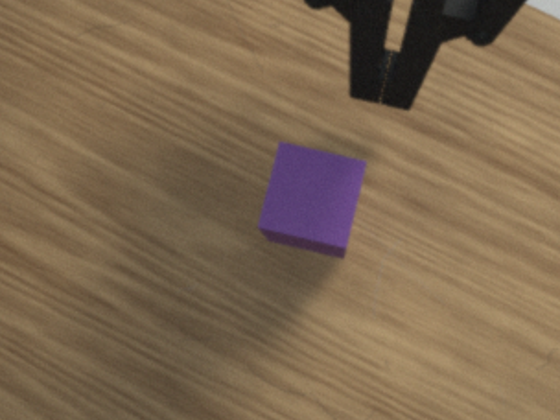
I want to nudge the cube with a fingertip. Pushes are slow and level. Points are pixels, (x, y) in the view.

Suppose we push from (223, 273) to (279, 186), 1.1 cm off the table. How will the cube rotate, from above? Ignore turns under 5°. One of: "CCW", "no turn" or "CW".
CW
